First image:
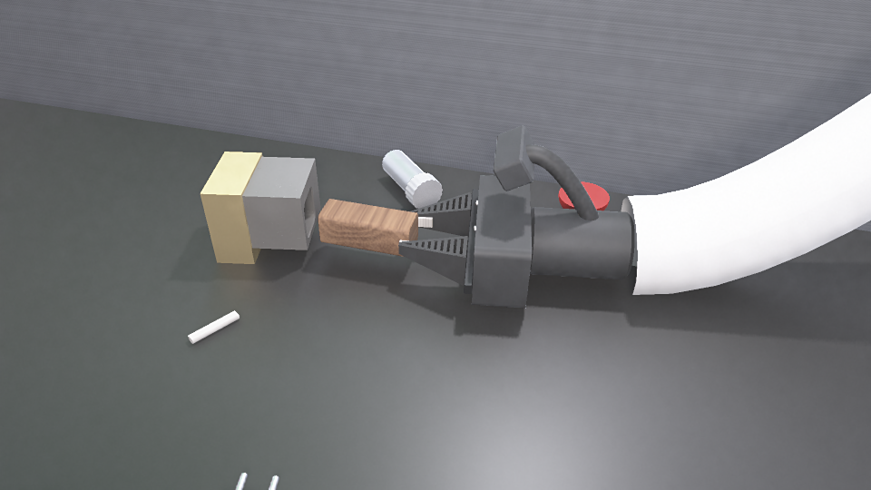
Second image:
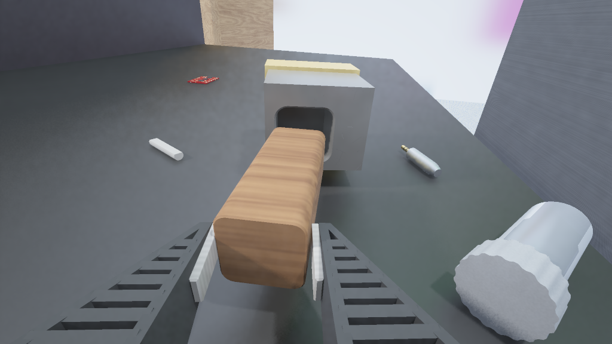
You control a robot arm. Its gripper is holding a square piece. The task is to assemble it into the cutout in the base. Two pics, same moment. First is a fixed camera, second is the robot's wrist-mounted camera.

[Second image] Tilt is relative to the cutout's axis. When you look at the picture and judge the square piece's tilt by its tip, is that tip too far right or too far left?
The tip is too far right.
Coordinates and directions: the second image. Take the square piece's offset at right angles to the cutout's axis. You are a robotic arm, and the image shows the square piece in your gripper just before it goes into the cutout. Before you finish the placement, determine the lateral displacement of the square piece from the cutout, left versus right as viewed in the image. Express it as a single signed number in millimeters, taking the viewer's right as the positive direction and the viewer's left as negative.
-4.7 mm
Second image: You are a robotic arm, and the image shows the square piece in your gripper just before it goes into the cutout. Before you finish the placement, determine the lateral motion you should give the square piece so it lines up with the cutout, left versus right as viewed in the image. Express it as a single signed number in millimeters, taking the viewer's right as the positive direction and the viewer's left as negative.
+4.7 mm
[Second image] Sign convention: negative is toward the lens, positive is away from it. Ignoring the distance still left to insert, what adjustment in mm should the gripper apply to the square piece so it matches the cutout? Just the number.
-4.2
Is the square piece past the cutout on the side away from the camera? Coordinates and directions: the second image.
Yes
